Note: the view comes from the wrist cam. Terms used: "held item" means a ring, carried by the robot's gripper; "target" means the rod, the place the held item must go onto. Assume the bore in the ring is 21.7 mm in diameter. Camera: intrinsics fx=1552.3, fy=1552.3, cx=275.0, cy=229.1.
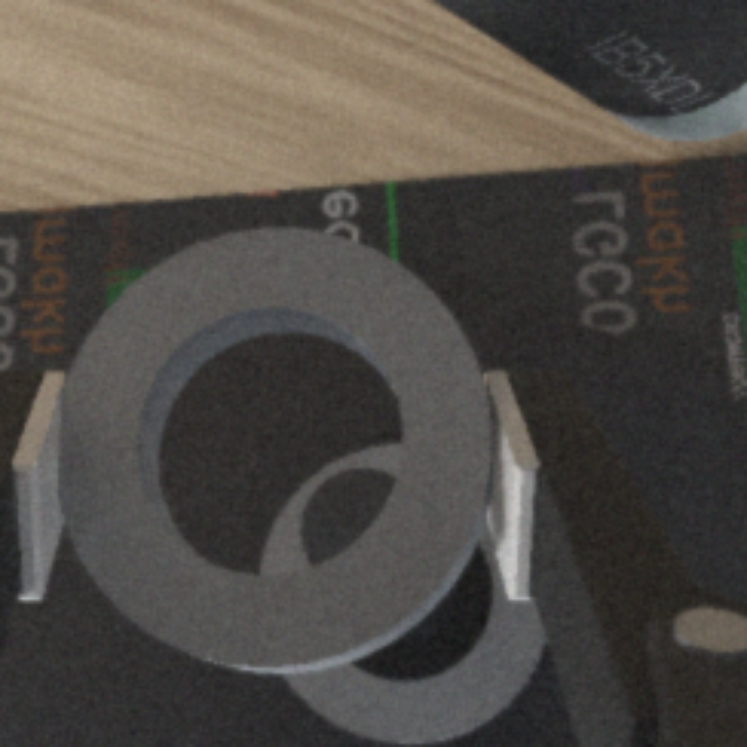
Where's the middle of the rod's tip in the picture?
(362, 529)
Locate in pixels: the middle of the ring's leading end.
(283, 455)
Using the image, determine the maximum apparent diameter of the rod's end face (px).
125 px
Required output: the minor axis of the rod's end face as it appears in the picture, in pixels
123 px
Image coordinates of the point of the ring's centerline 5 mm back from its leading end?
(273, 444)
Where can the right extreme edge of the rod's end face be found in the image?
(424, 528)
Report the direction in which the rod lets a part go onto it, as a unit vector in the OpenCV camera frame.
[0.15, 0.32, 0.93]
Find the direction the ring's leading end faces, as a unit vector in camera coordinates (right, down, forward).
[0.17, 0.32, 0.93]
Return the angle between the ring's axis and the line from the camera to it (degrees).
14 degrees
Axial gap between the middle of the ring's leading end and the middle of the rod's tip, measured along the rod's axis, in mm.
Can't tell exactly when looking along the axis: about 7 to 23 mm. A side view would help.
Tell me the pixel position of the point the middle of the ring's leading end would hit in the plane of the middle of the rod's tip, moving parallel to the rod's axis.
(303, 481)
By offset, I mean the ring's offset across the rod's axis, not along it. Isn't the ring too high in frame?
Yes
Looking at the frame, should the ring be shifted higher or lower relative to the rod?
Lower
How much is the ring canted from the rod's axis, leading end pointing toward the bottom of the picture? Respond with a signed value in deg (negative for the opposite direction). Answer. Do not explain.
0
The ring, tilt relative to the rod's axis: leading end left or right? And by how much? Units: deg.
Right, 1 degree
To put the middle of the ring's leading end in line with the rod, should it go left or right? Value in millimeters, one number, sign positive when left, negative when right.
-5.3
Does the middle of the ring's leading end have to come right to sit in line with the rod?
Yes
